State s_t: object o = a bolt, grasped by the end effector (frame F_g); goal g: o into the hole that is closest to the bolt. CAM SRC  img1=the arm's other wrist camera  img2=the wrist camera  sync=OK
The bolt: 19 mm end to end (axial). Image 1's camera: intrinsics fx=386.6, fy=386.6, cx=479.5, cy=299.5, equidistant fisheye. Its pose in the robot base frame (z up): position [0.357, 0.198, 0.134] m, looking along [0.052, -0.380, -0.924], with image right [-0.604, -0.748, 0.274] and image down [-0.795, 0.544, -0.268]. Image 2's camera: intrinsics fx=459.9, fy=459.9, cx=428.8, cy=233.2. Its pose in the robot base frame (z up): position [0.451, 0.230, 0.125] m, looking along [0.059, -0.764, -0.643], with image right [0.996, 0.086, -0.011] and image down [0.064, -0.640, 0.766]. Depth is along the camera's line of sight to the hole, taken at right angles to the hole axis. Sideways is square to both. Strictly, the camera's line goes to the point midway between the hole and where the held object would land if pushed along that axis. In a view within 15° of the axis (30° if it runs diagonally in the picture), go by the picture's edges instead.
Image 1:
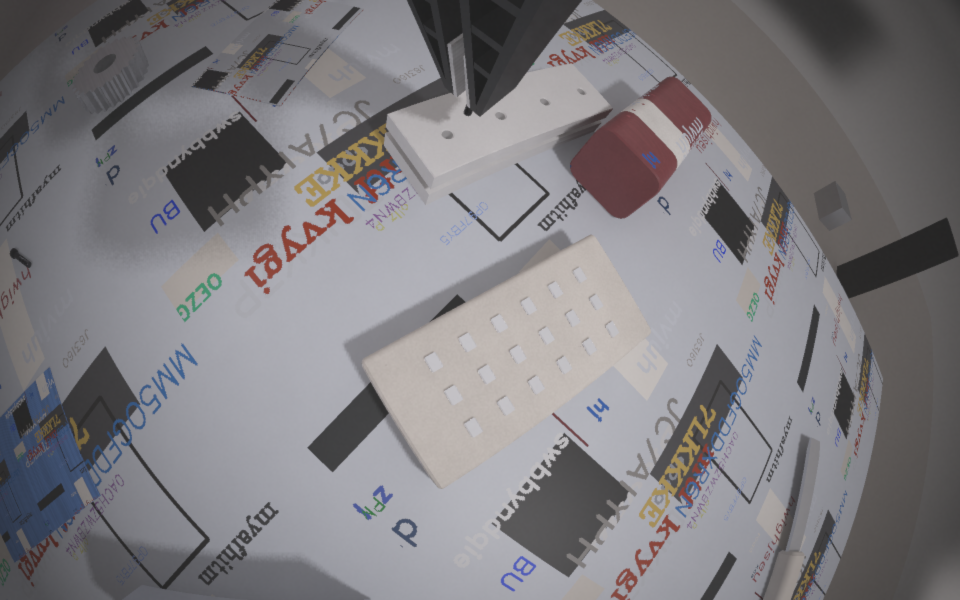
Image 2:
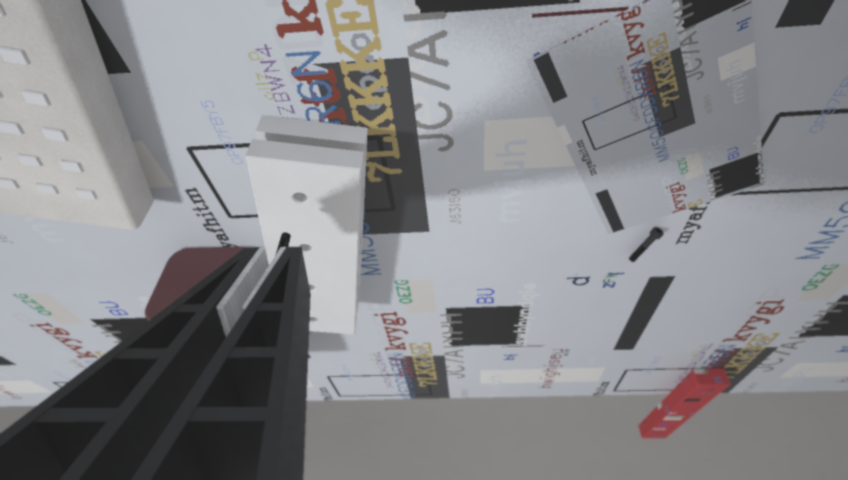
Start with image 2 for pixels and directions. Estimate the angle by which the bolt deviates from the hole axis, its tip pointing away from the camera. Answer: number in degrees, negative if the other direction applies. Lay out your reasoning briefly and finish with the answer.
If it were straight, the bolt would be seen about 53° from end-on
It's seen about 53° from end-on
Its rear end leans 53 - 53 = 0°
Answer: 0
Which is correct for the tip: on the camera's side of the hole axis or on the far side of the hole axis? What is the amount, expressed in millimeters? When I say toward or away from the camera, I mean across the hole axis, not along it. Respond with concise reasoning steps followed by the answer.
Image 2: tip at (286, 235), hole at (300, 198)
Image 1: tip at (467, 113), hole at (447, 133)
Let g be the gap along the axis, d the offset away from image 2's camera, and s the offset to the right in image 2
s ≈ -1.1 mm
In image 2 it looks 11.7 mm out along the axis: 0.74 g + 0.67 d = 11.7
In image 1 it looks 4.1 mm across the axis (right is positive): 0.84 d - 0.54 s = 4.1
Solving: g = 12.0 mm, d = 4.2 mm
Answer: far side, 4.2 mm
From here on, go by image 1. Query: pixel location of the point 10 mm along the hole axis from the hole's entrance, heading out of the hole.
(453, 115)
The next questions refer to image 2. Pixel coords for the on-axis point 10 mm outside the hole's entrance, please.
(293, 222)
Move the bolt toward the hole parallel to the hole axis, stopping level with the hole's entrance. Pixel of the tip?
(294, 205)
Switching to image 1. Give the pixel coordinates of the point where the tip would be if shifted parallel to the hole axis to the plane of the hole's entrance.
(459, 134)
